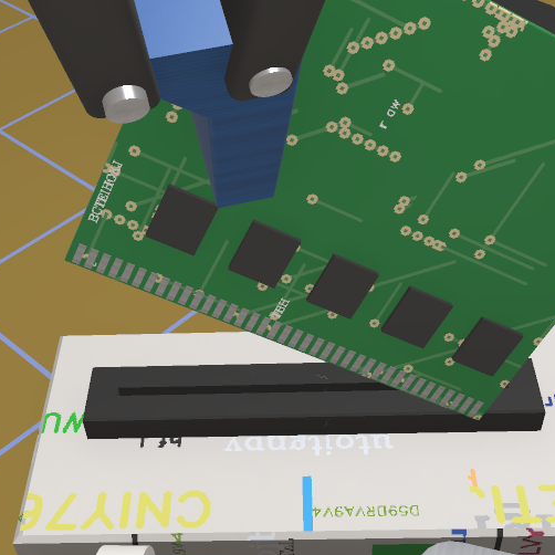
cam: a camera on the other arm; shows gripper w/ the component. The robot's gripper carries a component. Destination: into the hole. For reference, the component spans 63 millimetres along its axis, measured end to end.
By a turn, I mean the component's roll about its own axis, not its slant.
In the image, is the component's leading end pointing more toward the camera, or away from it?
away
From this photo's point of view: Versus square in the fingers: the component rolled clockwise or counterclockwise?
clockwise
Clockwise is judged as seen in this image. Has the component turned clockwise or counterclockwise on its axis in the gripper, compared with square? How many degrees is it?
clockwise, 15°
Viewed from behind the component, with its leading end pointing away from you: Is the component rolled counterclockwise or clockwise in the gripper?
clockwise
